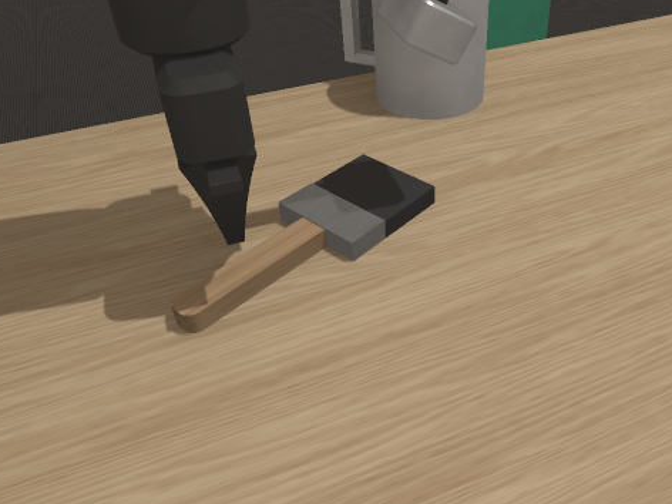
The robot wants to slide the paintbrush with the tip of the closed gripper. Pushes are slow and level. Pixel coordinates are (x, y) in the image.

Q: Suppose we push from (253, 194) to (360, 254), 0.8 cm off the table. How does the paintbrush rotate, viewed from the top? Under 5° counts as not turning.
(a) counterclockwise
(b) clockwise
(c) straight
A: a

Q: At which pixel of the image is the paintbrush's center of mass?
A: (326, 223)
